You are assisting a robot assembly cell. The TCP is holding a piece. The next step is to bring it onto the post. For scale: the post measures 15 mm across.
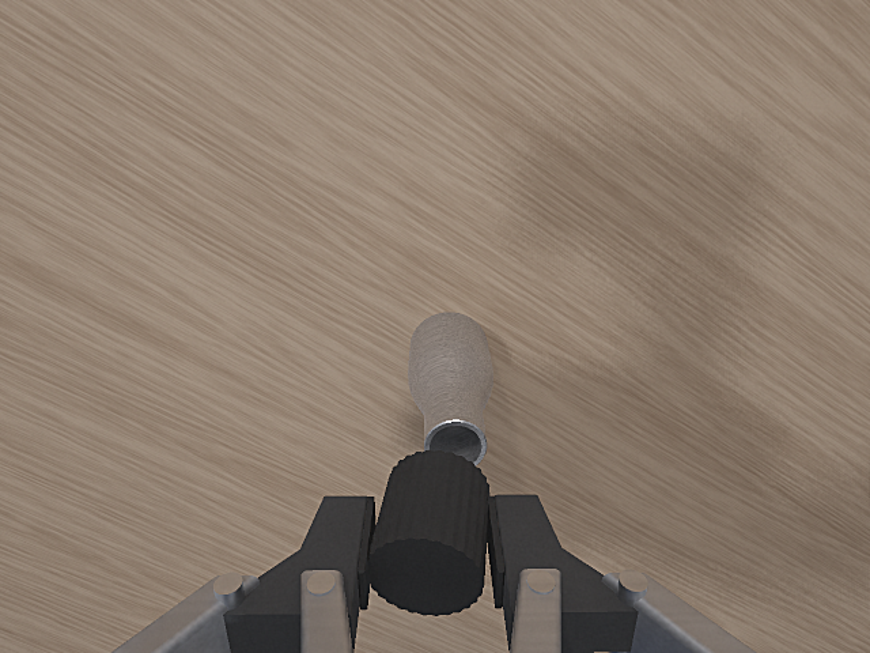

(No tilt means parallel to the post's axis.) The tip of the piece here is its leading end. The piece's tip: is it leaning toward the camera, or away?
toward

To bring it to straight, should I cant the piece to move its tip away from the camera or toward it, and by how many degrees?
Tip away from the camera, 6°

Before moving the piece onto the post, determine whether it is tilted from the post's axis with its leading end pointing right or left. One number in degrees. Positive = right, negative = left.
8

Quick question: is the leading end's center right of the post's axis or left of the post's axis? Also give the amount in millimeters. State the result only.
Left, 4.1 mm

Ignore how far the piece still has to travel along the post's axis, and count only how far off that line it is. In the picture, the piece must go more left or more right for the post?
More right

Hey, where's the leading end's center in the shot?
(438, 488)

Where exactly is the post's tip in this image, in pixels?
(455, 447)

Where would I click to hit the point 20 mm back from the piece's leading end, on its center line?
(425, 569)

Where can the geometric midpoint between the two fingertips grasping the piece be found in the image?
(431, 513)

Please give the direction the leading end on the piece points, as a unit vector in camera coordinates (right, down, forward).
[0.13, -0.51, 0.85]

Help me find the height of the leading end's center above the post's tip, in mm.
14.6 mm

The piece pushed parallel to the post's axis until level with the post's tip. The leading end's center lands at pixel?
(437, 447)

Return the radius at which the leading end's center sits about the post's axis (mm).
4.2 mm
